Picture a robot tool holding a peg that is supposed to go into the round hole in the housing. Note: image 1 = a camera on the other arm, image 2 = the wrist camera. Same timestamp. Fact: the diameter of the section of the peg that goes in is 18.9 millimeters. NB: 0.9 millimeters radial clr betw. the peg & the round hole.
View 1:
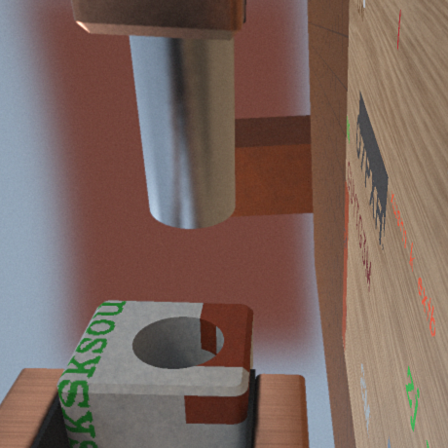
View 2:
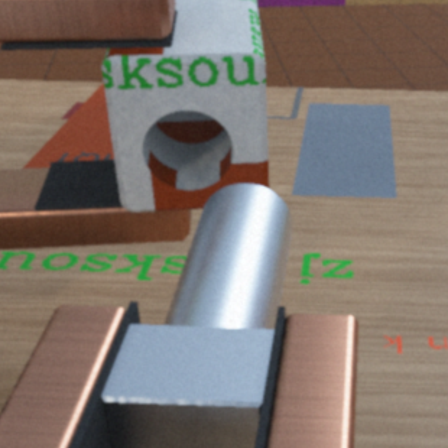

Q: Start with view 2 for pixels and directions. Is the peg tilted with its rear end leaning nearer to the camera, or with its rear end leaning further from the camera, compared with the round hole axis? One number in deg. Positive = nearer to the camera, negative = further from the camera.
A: -1.4
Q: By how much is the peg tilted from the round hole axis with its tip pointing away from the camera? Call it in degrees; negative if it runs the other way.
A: -1.4
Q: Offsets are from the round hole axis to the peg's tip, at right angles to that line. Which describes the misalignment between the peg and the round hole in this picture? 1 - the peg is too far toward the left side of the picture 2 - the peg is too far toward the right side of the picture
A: 2
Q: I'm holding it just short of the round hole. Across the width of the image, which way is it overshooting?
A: To the right.
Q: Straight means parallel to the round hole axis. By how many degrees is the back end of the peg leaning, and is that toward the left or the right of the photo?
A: 9.6°, toward the left.
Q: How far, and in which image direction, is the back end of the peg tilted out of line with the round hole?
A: 9.6° to the left
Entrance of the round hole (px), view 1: (178, 341)
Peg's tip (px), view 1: (192, 205)
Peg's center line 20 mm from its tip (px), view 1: (187, 118)
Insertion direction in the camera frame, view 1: [-0.04, 0.86, 0.50]
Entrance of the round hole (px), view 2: (188, 151)
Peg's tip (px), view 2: (247, 222)
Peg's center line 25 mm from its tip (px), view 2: (228, 297)
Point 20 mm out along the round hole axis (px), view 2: (185, 194)
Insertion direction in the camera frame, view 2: [-0.15, -0.52, 0.84]
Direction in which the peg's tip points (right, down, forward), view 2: [0.02, -0.53, 0.85]
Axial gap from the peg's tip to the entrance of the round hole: 28 mm
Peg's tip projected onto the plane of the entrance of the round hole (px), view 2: (243, 159)
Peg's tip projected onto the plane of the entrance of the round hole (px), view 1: (197, 312)
